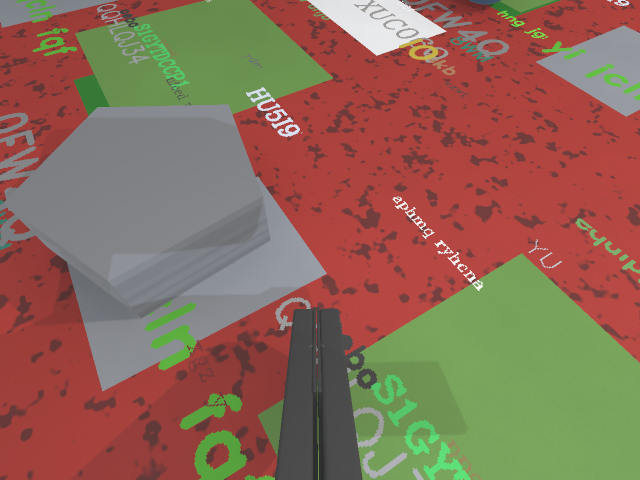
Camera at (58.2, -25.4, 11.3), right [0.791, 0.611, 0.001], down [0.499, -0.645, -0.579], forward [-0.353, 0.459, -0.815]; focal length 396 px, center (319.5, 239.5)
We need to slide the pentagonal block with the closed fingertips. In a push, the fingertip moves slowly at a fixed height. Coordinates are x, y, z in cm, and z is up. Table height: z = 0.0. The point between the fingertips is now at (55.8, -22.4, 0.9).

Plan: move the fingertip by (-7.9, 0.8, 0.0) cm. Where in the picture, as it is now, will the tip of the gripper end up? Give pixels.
(152, 195)

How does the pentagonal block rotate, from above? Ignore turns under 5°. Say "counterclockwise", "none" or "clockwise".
none

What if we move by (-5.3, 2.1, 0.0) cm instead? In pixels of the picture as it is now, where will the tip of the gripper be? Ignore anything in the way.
(233, 206)

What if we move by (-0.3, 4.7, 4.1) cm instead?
(427, 130)

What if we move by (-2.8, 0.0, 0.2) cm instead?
(240, 285)
